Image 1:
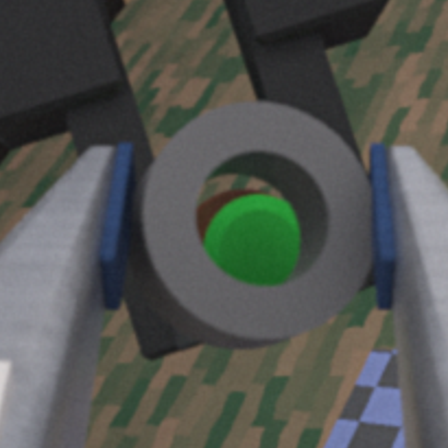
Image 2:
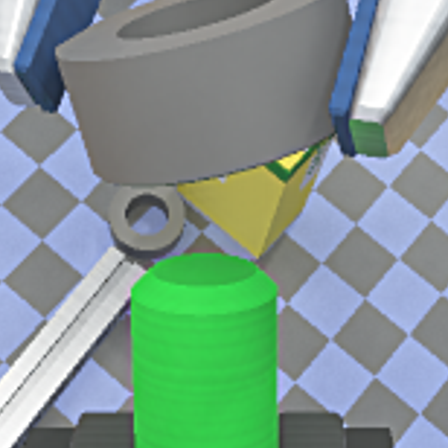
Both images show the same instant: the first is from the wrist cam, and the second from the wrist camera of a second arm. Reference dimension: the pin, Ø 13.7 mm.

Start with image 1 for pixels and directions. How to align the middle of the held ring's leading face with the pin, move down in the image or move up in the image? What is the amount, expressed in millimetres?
Down, 1.2 mm

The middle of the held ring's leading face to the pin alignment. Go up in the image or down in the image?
Down

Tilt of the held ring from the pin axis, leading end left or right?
Left

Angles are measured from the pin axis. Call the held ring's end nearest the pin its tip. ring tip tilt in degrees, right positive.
-12

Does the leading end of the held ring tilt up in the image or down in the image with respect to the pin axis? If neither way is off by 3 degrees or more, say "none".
Down

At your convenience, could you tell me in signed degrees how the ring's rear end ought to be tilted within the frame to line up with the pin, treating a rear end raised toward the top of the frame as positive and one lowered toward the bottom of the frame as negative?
-9°

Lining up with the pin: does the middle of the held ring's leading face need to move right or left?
Right

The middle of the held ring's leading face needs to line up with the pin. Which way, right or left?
Right

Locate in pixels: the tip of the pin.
(259, 249)

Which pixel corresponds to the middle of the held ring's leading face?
(238, 237)

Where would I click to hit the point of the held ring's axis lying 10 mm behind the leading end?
(261, 219)

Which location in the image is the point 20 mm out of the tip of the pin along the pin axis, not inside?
(269, 246)

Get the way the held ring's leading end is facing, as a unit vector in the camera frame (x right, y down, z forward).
[-0.27, 0.24, 0.93]

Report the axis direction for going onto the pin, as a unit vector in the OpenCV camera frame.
[-0.07, 0.08, 0.99]

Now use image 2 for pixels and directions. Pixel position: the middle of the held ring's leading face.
(230, 130)

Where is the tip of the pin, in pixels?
(204, 269)

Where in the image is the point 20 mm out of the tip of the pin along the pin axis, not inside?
(201, 53)

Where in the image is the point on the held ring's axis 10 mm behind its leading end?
(200, 21)

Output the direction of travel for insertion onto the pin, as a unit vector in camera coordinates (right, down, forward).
[0.00, 0.97, 0.26]

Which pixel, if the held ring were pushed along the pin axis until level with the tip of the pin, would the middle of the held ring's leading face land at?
(231, 276)

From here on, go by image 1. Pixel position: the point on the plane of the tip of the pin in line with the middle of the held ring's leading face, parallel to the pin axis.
(234, 240)

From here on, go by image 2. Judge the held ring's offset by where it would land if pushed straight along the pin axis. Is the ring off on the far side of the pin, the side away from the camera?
No

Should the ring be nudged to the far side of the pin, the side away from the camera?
Yes
